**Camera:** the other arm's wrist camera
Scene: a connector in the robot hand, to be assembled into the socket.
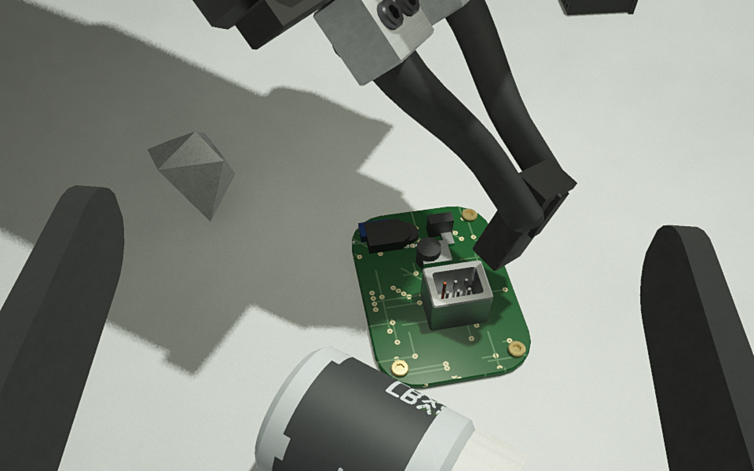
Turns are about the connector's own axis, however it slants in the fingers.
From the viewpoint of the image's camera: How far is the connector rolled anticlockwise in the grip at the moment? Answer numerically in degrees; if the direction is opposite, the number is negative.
-20

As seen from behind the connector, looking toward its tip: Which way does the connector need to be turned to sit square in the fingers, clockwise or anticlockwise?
anticlockwise

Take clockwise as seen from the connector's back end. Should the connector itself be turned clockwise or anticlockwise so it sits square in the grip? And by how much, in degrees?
20° anticlockwise

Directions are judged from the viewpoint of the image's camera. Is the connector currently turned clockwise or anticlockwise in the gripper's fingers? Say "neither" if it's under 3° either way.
clockwise
